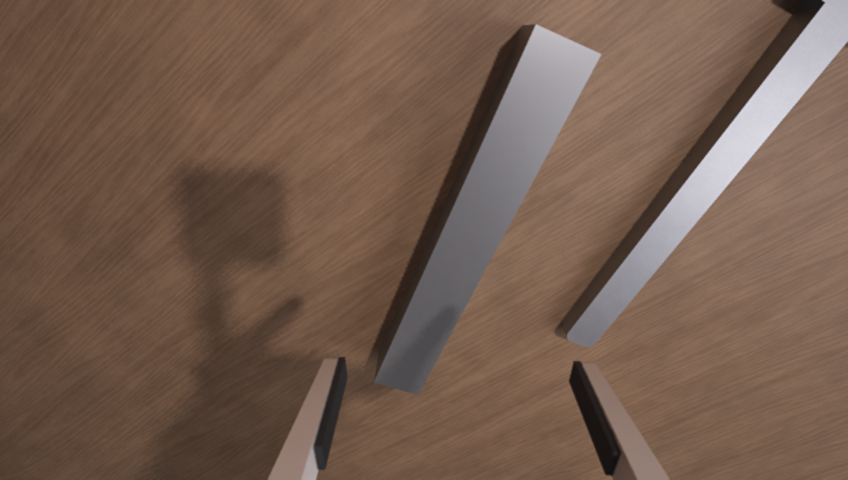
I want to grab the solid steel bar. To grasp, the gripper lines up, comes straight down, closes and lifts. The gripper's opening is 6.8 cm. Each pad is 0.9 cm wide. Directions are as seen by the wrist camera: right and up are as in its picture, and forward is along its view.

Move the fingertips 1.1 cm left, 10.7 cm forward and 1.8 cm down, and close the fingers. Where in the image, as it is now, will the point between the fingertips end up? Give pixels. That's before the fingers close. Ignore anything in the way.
(423, 340)

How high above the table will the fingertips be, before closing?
2.9 cm

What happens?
The fingers miss it, and close on air.

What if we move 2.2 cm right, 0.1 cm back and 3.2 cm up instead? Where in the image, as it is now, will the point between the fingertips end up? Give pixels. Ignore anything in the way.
(530, 262)

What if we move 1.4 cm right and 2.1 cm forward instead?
(491, 349)

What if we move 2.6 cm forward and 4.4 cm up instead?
(452, 225)

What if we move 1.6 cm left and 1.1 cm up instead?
(405, 332)

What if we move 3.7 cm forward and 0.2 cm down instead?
(450, 344)

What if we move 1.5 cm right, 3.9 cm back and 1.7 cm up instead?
(547, 348)

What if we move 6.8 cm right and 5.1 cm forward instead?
(606, 330)
